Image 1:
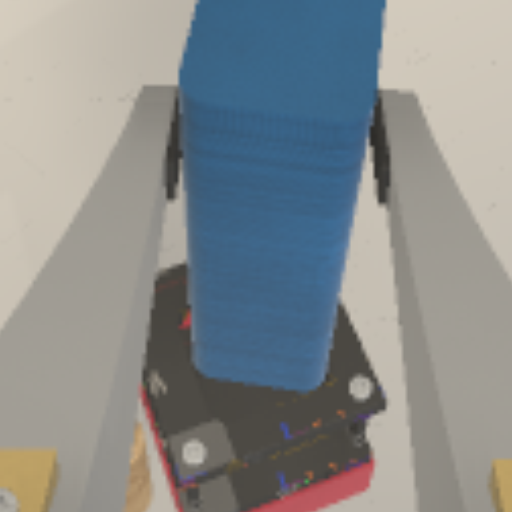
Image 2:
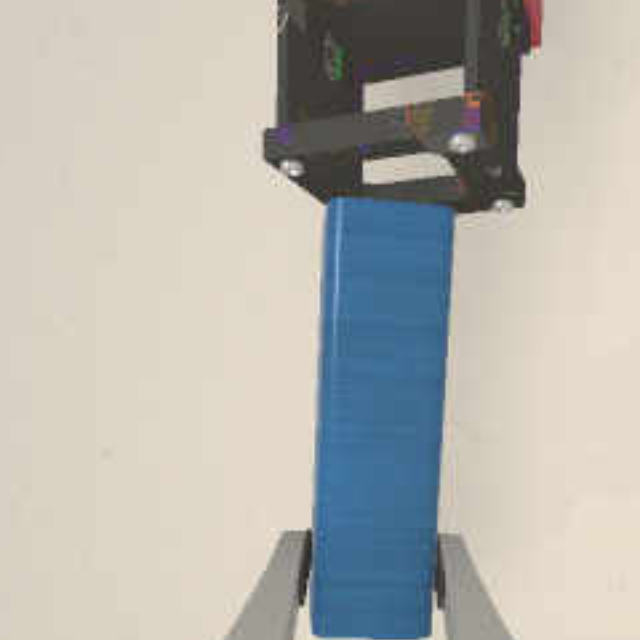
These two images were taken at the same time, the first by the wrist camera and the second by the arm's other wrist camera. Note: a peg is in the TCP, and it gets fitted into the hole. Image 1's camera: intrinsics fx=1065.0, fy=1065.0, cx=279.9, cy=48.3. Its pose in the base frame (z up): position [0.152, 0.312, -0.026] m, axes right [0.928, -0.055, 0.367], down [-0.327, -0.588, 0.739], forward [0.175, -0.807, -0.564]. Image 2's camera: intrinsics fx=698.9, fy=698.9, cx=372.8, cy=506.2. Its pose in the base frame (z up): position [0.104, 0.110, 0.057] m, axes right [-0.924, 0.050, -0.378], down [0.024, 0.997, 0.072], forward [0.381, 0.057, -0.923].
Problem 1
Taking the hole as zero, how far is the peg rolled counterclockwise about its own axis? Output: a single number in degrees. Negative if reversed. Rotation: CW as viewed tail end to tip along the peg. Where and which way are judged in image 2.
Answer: -30
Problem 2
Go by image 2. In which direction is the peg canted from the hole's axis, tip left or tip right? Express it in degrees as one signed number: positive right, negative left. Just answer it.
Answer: 1
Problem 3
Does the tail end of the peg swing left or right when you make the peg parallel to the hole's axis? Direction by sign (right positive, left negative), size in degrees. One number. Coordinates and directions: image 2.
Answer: 1
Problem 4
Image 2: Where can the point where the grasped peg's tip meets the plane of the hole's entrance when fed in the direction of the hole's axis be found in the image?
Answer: (386, 187)
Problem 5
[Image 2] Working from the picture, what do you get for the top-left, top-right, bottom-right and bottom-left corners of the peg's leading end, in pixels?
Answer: (328, 195), (460, 207), (432, 240), (321, 231)
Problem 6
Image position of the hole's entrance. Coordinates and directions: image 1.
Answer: (253, 345)
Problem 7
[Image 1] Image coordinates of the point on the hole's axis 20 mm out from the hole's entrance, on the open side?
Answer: (253, 314)
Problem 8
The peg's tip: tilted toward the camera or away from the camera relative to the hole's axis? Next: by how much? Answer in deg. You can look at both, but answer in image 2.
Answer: toward, 2°
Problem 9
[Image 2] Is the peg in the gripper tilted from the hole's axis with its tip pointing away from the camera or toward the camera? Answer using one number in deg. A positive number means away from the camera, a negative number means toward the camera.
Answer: -2
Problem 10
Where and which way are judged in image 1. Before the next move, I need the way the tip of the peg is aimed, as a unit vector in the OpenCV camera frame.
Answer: [-0.04, 0.64, 0.77]
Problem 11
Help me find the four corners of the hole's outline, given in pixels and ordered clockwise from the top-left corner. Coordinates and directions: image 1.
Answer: (171, 310), (289, 268), (338, 381), (214, 429)
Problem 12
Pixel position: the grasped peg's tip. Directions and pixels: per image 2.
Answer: (385, 220)
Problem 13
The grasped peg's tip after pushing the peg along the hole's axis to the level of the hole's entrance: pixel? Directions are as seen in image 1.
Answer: (265, 335)
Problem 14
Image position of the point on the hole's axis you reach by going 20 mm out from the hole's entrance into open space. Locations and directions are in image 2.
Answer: (396, 257)
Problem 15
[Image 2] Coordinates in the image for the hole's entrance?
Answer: (398, 184)
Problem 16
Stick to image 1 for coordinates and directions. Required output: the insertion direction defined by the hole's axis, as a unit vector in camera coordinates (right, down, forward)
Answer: [-0.02, 0.61, 0.79]
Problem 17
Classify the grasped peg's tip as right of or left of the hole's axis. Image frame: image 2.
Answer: left
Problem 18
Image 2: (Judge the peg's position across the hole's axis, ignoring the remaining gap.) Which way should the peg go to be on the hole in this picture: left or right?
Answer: right
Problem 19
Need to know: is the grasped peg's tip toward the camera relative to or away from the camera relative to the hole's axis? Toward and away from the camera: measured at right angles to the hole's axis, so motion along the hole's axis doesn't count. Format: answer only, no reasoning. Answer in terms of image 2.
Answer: away
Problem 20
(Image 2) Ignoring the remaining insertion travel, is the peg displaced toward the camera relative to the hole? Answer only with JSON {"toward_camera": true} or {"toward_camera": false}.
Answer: {"toward_camera": false}
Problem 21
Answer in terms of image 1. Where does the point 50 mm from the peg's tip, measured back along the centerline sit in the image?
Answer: (272, 226)
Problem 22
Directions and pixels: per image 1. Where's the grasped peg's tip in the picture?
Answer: (265, 322)
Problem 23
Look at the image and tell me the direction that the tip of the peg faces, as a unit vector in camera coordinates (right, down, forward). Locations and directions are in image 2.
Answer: [0.05, -0.99, -0.12]
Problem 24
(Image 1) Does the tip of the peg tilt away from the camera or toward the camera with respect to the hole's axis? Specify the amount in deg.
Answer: toward, 2°
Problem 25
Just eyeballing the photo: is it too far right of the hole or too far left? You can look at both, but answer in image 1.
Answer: It's too far right.
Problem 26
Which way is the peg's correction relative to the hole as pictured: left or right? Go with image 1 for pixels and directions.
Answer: Left
